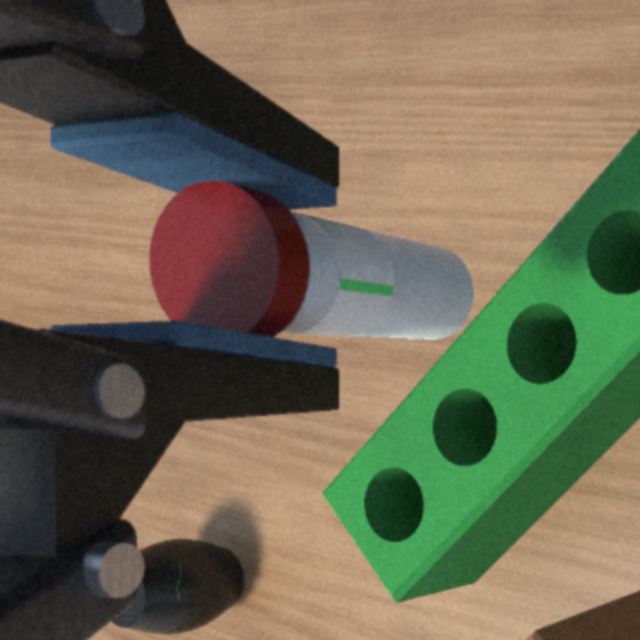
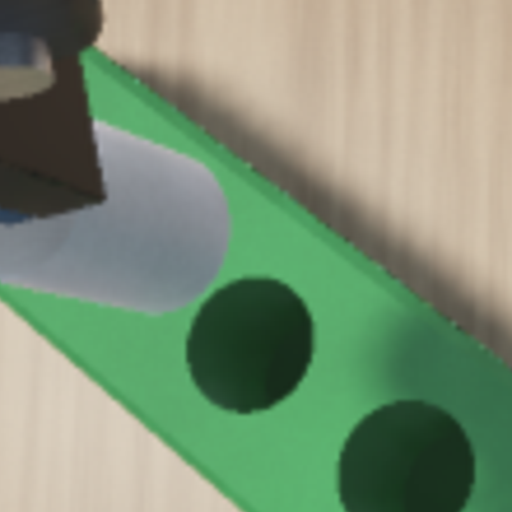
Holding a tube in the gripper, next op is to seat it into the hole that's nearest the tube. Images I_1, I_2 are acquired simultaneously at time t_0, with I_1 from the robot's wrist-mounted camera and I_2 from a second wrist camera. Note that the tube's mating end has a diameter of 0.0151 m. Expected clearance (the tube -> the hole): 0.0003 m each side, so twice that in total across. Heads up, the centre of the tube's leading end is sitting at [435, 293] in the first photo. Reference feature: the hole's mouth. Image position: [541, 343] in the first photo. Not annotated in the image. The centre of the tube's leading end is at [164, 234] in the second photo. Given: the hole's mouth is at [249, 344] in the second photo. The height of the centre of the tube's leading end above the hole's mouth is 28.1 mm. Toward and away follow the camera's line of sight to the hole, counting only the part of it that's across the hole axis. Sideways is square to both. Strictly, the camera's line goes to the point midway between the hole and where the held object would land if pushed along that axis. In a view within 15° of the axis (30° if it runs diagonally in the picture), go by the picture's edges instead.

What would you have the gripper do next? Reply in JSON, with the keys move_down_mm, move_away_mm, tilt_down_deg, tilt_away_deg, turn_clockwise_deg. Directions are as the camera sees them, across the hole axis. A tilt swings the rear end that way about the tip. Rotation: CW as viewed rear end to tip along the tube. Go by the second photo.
{"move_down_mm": 5.8, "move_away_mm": 2.4, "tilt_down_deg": -8, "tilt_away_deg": 0, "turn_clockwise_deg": 0}
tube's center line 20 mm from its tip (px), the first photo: [359, 282]
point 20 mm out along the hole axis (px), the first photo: [480, 331]
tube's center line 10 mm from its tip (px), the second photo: [100, 215]
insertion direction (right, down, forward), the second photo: [0.26, 0.16, 0.95]
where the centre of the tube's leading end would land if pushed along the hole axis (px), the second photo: [291, 307]
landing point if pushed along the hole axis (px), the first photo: [527, 316]
